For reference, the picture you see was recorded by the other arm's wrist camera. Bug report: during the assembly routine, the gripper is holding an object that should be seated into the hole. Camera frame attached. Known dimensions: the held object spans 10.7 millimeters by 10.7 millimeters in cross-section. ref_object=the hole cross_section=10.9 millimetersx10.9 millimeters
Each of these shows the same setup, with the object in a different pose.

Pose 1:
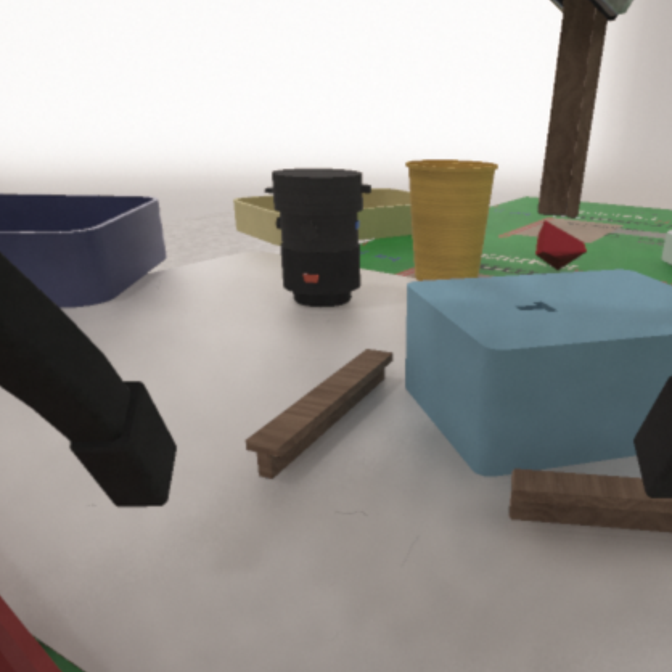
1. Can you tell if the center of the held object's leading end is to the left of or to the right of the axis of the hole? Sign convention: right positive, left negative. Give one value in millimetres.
3
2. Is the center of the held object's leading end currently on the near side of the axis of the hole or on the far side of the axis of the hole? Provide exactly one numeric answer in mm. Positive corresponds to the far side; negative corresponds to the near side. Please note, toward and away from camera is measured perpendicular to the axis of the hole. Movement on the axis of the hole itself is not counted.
-7
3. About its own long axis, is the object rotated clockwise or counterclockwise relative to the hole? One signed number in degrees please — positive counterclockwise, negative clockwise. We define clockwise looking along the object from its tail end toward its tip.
-26
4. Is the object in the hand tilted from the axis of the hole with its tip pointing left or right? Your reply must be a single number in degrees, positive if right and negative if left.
-1
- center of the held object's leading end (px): (556, 215)
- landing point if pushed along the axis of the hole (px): (544, 314)

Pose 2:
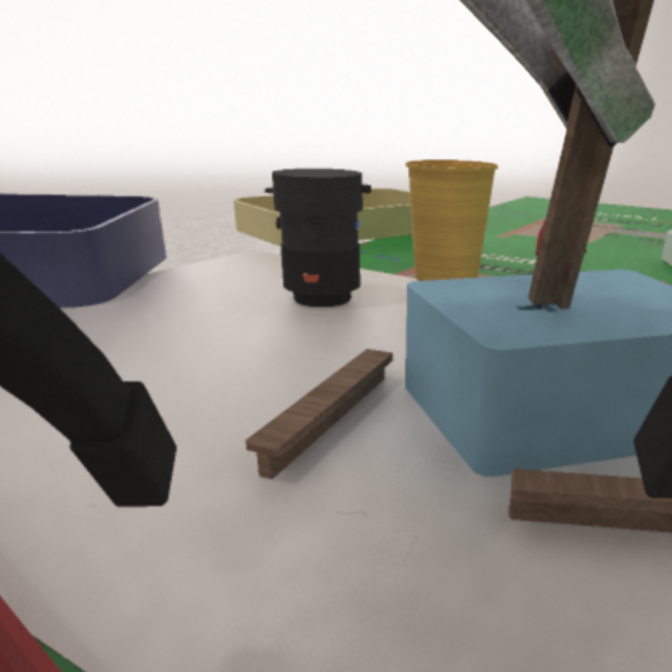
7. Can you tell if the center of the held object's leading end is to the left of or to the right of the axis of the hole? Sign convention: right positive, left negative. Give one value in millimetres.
3
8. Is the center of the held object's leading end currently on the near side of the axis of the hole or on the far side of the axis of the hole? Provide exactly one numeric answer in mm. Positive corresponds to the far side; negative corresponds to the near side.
2
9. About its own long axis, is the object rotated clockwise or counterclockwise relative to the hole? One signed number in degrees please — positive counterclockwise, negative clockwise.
-2
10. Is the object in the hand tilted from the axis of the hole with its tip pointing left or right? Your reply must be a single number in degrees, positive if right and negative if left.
-6
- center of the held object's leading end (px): (545, 302)
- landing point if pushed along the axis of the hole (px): (545, 306)

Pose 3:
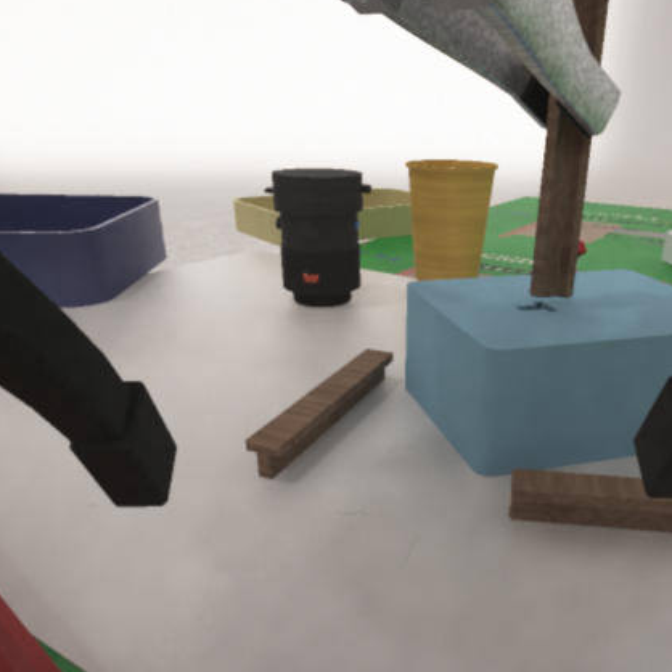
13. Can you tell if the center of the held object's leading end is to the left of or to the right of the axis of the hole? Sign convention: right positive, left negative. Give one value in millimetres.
3
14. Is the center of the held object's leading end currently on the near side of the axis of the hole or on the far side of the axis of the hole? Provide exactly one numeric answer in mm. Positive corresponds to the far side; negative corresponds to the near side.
2
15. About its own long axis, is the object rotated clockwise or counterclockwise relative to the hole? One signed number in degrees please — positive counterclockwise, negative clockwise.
16
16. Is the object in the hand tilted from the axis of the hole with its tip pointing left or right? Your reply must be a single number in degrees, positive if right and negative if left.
0
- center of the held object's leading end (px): (547, 296)
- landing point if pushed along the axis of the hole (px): (545, 306)

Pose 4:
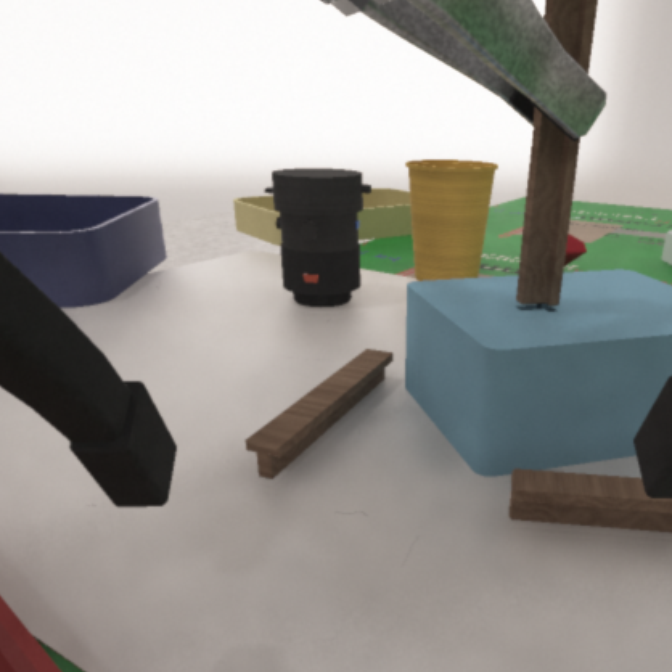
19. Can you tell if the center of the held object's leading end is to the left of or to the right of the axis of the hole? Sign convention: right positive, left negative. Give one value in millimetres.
0
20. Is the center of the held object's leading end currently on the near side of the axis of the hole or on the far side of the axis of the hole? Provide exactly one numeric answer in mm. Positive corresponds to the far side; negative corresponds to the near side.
0
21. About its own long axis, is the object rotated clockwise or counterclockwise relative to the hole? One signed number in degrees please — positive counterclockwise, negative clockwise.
0
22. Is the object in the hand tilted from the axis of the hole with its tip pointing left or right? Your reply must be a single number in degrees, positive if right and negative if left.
0
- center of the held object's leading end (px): (534, 302)
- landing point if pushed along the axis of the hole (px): (534, 307)
